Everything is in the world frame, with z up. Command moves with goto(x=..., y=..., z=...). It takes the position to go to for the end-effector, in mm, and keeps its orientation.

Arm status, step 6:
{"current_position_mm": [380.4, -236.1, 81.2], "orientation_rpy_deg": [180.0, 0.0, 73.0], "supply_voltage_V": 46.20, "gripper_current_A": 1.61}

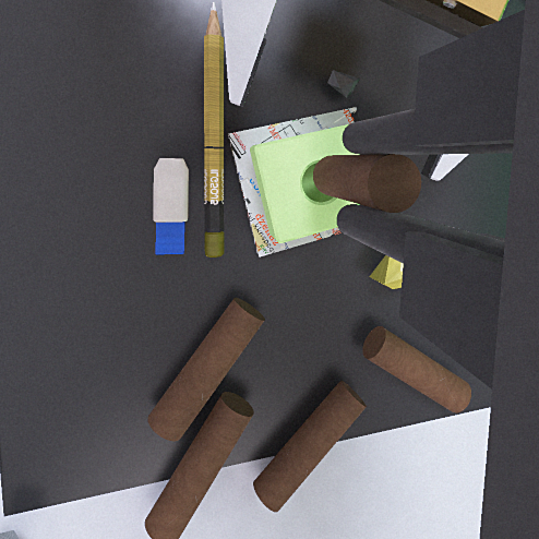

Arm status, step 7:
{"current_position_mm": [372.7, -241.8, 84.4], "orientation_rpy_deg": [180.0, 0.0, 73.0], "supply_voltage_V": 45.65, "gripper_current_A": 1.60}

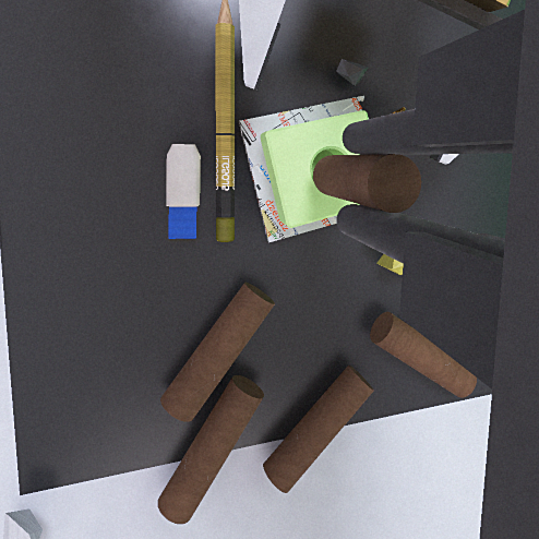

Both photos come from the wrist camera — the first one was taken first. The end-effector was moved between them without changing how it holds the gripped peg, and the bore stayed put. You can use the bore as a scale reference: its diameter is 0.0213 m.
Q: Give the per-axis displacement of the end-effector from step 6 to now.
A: [-7.7, -5.7, 3.2]
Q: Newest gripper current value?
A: 1.60 A
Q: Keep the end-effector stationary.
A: goto(x=372.7, y=-241.8, z=84.4)
